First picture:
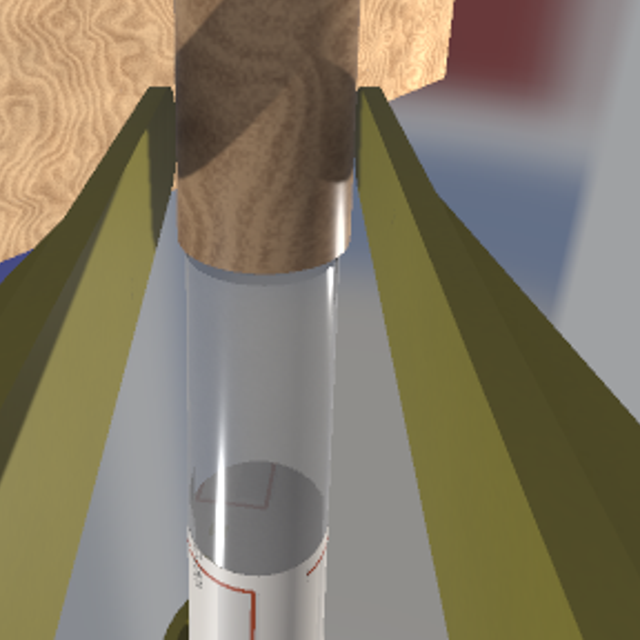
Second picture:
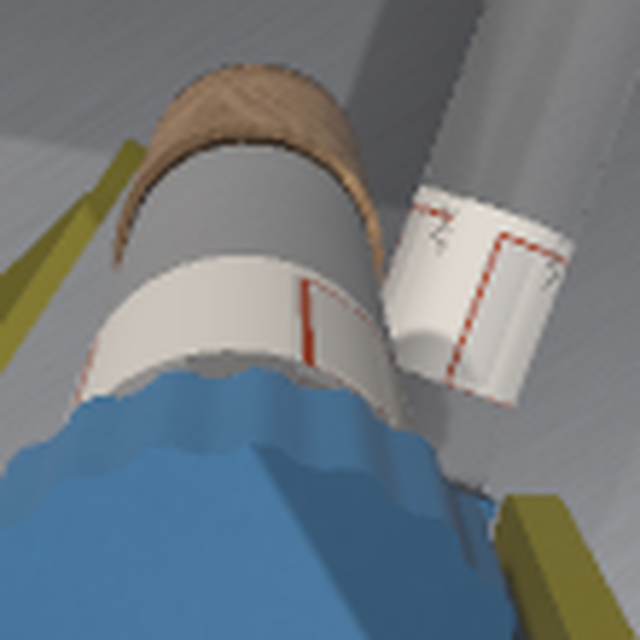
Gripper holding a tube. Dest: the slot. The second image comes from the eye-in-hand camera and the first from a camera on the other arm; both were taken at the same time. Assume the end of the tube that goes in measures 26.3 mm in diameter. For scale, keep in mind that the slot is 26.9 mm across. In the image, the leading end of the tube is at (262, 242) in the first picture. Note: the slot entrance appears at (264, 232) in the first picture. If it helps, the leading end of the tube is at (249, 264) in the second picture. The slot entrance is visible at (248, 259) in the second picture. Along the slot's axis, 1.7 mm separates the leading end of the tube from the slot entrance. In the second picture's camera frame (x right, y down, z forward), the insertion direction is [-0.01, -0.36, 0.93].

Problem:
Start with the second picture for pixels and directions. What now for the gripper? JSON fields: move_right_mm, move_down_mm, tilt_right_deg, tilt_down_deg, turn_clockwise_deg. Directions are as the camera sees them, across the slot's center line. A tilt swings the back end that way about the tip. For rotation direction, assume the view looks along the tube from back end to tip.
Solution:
{"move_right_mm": -0.1, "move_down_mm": -0.2, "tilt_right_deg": 0, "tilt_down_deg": 0, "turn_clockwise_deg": 0}
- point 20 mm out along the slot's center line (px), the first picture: (262, 338)
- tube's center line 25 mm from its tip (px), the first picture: (260, 371)
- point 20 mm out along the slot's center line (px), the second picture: (244, 304)
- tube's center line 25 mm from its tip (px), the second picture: (246, 322)
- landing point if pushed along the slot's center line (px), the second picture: (249, 261)
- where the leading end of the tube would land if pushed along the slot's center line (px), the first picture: (262, 233)
